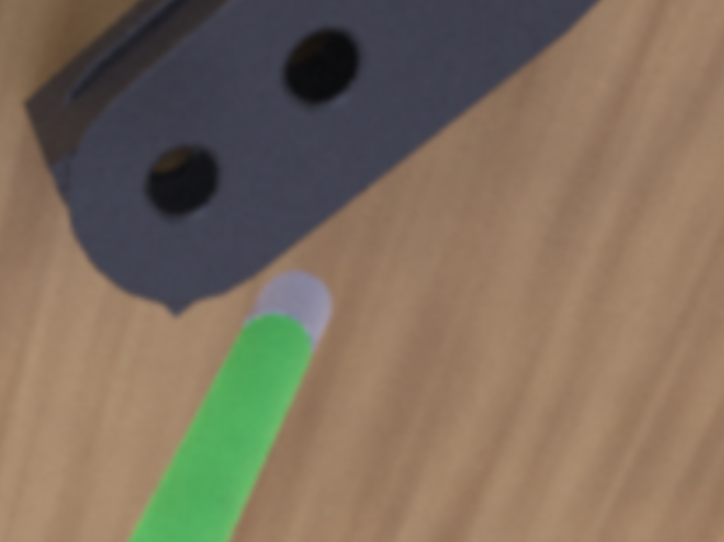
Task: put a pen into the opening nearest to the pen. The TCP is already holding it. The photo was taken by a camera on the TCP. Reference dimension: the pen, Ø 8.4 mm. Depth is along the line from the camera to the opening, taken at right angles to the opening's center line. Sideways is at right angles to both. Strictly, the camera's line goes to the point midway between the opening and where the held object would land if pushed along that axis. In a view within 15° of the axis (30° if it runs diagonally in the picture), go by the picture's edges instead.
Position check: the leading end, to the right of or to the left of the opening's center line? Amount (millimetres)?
Right, 4.9 mm

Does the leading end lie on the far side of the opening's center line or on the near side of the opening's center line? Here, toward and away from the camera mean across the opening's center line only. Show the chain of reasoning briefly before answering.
Leading end at (296, 303), opening at (184, 183)
Gap along the axis ≈ 36.2 mm
Pushed straight in, it lands at (233, 191)
Its miss has a component of 31.3 px to the far side
Scale that way ≈ 6.92 px/mm
Offset = 31.3 / 6.92 = 4.5 mm
Answer: Far side

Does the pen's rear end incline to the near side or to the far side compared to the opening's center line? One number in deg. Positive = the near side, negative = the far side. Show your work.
Leading end at (296, 303)
50 mm back along its center line: (208, 480)
If it were straight, that would be at (412, 510)
The difference has a component of 100.8 px to the near side
At about 8.38 px/mm, that's 100.8 / 8.38 = 12.0 mm
Its rear end leans asin(12.0 / 50) = 14° that way, so its leading end points to the far side
Answer: 14

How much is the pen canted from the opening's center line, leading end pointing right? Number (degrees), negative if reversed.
18

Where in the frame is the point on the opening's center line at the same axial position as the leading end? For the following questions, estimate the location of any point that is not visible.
(242, 295)
